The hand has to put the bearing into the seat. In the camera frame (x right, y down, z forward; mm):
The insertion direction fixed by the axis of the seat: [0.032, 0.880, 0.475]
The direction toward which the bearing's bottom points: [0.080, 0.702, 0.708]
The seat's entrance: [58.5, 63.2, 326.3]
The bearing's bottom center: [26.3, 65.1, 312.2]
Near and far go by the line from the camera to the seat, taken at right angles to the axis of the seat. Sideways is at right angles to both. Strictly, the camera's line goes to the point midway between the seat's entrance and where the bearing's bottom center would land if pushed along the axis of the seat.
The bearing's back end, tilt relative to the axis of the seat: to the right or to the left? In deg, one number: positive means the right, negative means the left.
-0.5
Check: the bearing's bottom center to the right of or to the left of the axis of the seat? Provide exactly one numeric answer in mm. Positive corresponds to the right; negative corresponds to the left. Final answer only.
-30
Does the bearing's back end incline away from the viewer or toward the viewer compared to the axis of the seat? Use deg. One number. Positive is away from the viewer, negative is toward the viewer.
-17.1
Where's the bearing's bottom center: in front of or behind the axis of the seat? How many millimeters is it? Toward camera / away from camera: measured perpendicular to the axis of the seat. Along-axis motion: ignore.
In front, 18 mm
